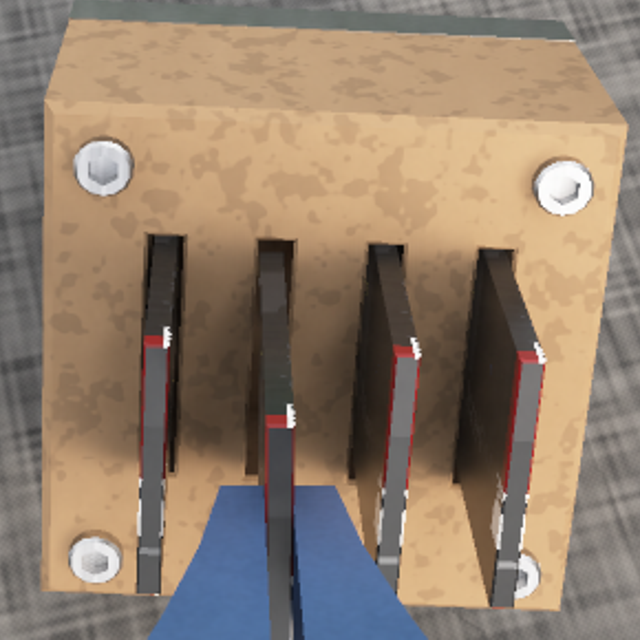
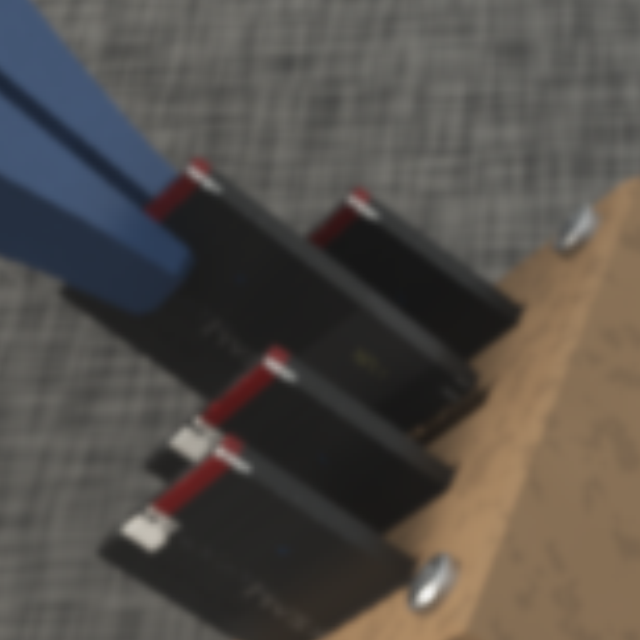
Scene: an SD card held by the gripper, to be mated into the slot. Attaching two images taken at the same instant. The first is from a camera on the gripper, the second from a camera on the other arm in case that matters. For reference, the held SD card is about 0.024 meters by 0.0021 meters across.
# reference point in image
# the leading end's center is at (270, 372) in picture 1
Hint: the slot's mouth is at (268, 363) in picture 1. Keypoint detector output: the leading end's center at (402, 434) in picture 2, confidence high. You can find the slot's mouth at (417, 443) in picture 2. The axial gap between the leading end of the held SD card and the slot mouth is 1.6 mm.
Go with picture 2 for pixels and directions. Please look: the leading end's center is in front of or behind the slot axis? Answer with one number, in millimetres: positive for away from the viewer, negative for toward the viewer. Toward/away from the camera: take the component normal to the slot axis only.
-0.1

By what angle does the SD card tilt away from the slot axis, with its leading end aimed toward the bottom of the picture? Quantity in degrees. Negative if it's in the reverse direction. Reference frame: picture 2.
2

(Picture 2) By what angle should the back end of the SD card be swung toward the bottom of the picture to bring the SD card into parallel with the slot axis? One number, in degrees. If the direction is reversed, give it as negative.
2

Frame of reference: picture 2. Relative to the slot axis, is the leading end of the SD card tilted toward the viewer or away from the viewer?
away

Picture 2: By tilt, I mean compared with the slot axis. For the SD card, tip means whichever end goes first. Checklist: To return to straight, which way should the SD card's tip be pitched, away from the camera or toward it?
The tip should be pitched 2° toward the camera.

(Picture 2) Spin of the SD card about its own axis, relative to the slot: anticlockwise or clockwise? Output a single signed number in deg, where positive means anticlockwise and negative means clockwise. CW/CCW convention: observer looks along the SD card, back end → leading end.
3
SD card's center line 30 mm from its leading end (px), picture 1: (278, 555)
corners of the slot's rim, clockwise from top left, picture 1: (258, 240), (294, 242), (278, 478), (245, 477)
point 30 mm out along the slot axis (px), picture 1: (277, 558)
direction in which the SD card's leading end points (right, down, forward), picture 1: [0.00, -0.30, 0.95]
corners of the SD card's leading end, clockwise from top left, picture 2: (336, 473), (482, 375), (475, 391), (329, 489)
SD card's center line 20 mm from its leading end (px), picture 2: (232, 307)
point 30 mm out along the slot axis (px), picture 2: (149, 259)
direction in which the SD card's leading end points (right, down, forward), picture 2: [0.73, 0.59, 0.36]
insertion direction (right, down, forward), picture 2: [0.76, 0.57, 0.33]
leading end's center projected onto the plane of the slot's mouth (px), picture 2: (416, 444)
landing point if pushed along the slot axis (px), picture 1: (269, 363)

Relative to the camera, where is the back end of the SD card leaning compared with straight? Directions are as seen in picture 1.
Toward the camera

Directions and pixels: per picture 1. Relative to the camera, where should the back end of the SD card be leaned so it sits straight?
Away from the camera

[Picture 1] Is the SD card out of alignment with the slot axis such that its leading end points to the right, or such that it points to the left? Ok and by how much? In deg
0°
